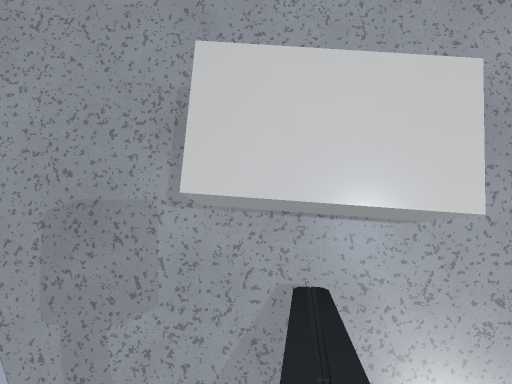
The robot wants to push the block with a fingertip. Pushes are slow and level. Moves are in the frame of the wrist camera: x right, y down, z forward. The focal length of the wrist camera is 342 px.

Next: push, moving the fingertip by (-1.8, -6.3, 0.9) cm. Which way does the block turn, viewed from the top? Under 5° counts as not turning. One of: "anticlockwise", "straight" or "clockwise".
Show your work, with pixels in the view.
The push goes from (309, 291) to (264, 136).
In the view, it goes mostly up.
The center of mass is at (322, 141). Projected to the push's height, it's at (319, 147).
The push's line passes left of the center of mass.
Pushing up, left of the center of mass, turns it clockwise.
Answer: clockwise
